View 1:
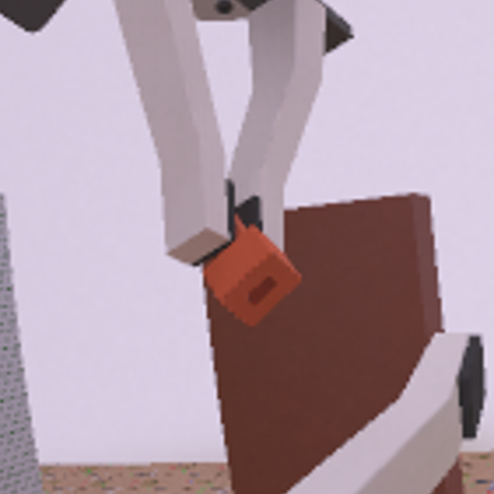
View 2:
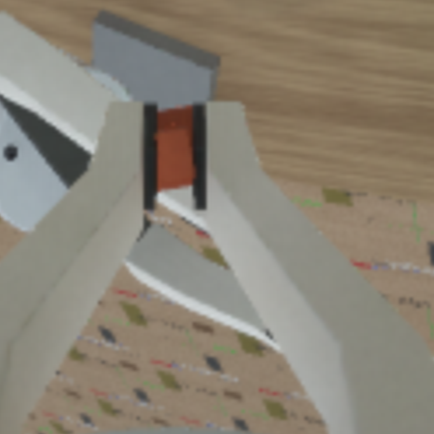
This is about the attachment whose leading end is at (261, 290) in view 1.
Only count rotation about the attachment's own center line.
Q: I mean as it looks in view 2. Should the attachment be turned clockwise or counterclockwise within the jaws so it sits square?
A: clockwise
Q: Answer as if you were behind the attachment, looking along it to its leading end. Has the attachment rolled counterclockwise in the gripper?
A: yes
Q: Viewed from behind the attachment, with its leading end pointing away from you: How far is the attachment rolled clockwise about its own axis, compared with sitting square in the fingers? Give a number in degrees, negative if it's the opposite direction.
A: -10
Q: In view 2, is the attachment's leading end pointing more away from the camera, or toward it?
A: away
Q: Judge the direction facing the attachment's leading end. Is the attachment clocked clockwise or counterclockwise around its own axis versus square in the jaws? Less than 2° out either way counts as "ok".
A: clockwise
